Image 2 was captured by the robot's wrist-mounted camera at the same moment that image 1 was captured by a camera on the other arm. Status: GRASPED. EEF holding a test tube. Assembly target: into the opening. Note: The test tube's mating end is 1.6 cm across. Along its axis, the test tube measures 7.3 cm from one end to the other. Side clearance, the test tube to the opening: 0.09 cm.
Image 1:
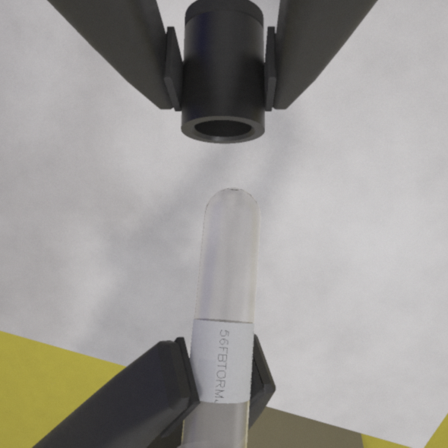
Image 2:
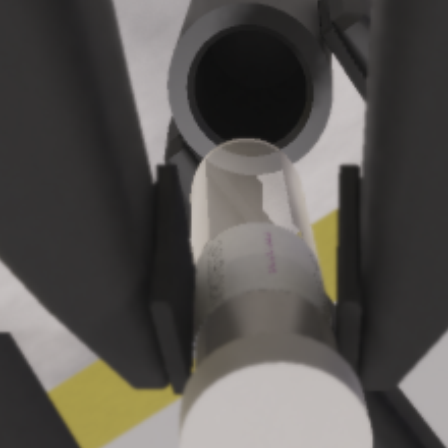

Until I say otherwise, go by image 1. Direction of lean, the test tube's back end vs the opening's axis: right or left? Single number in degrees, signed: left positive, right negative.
4

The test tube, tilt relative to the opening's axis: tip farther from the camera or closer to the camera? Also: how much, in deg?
farther, 3 degrees

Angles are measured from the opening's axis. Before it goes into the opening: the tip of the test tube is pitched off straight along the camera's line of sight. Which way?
Away from the lens

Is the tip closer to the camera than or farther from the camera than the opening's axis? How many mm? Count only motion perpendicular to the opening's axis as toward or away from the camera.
closer, 5.2 mm

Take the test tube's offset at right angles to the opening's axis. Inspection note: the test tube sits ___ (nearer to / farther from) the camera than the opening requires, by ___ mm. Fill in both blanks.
Nearer to, 5.2 mm

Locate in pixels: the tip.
[234, 189]

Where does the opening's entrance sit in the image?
[223, 131]

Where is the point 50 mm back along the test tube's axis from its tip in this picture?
[219, 378]

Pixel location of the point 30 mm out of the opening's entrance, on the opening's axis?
[222, 228]

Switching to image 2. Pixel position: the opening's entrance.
[250, 92]

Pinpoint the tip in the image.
[245, 178]

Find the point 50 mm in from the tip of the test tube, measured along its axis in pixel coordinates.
[263, 339]

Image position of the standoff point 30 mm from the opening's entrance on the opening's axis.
[240, 160]

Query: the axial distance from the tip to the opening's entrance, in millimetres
19.2 mm

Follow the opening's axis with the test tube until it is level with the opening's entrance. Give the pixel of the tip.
[250, 133]

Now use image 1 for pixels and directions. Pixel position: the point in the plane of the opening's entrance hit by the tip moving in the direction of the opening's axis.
[234, 125]
